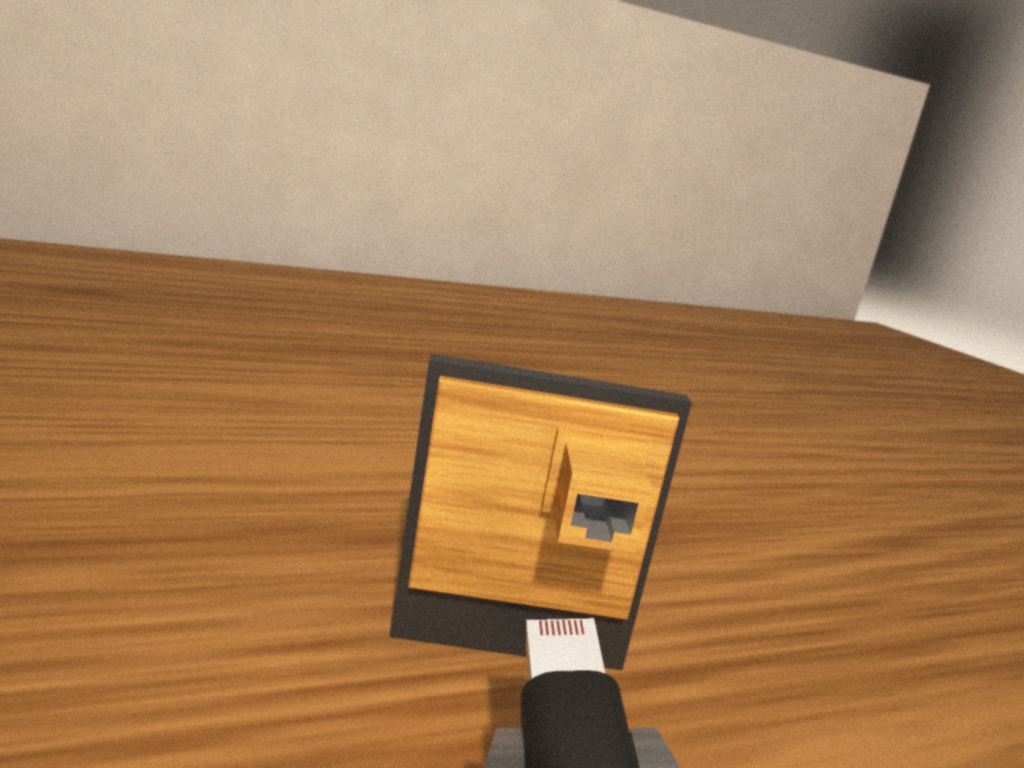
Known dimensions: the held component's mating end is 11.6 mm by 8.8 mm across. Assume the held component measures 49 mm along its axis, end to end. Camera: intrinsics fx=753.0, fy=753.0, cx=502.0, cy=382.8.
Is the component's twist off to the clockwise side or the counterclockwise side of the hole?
counterclockwise
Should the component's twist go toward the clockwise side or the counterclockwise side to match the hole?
clockwise
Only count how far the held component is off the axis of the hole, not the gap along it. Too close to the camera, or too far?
Too far.
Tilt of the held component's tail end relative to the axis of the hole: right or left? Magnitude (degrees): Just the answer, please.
right, 1°
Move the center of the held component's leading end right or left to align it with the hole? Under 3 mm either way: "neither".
right
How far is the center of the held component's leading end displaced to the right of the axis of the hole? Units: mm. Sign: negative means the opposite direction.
-11.9
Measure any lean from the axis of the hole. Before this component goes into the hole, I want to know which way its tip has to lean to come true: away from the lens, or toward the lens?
Away from the lens
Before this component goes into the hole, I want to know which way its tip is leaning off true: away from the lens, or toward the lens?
Toward the lens
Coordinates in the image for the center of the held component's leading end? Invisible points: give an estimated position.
x=559, y=633
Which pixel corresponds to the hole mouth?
x=604, y=514
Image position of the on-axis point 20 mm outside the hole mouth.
x=619, y=571
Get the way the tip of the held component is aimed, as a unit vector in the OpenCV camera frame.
[-0.04, -0.42, 0.91]
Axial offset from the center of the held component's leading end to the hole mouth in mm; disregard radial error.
18.1 mm
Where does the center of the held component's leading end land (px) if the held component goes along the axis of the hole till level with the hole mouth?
x=553, y=575
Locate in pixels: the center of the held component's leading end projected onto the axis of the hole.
x=617, y=565
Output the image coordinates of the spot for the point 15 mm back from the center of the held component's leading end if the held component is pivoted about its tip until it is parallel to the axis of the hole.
x=566, y=693
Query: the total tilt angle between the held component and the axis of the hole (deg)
7°
